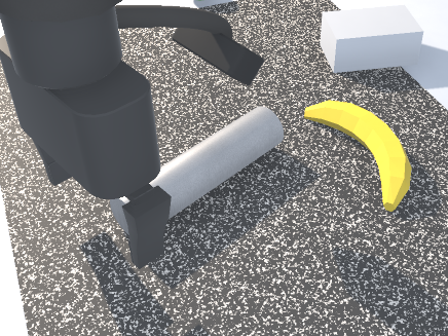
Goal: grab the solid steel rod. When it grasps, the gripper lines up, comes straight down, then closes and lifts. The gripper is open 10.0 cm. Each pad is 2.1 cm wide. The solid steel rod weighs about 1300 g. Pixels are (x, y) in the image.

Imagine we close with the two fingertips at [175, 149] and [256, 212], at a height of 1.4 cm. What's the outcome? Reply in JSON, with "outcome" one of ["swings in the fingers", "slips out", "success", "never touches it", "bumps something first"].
{"outcome": "success"}
